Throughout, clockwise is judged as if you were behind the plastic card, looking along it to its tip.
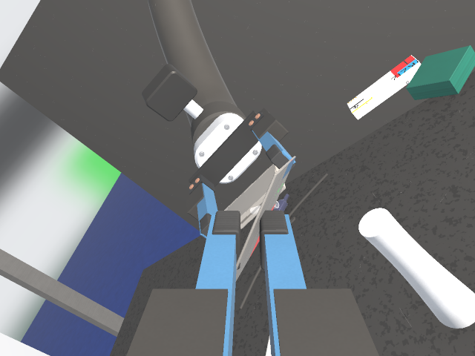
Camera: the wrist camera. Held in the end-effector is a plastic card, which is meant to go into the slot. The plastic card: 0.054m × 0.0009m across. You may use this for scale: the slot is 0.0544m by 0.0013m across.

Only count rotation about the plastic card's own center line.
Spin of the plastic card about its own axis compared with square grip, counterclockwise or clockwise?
clockwise
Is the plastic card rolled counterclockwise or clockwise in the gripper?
clockwise
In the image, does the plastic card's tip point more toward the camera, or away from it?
away
